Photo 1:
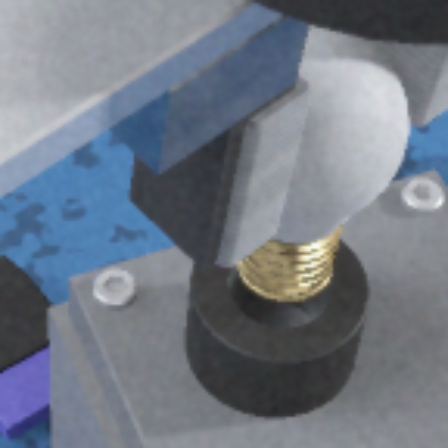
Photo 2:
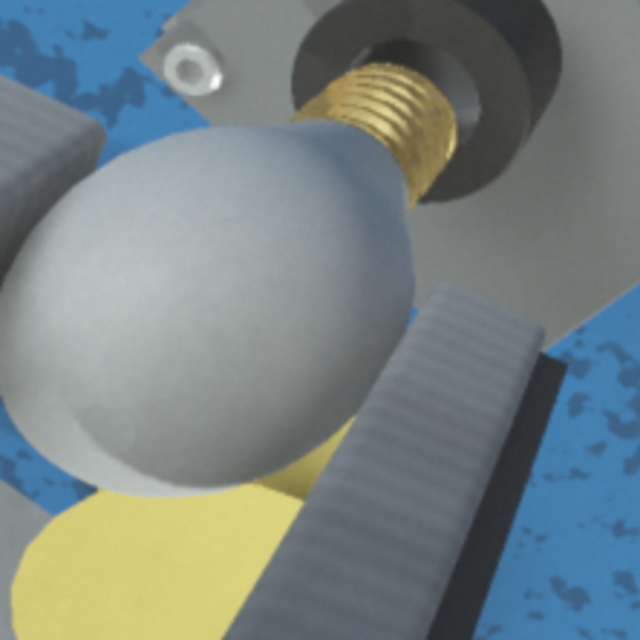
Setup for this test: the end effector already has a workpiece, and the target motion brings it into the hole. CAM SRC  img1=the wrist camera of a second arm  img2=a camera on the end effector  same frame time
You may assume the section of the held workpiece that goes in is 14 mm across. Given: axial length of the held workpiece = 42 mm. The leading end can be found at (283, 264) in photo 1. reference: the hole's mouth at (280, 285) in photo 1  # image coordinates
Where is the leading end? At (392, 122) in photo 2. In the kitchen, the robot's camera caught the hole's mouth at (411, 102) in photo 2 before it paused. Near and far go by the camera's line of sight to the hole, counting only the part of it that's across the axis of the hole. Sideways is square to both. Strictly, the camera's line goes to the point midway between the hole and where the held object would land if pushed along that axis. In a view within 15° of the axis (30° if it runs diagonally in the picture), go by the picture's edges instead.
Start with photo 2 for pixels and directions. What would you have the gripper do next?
It's lined up and straight, so push it straight in.
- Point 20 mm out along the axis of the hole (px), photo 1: (295, 196)
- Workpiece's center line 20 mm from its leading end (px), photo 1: (299, 172)
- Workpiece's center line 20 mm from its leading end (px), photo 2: (293, 227)
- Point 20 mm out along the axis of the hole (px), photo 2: (322, 196)
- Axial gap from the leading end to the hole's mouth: 5.0 mm
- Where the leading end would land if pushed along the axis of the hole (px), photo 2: (411, 102)
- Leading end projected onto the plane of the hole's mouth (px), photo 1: (280, 285)
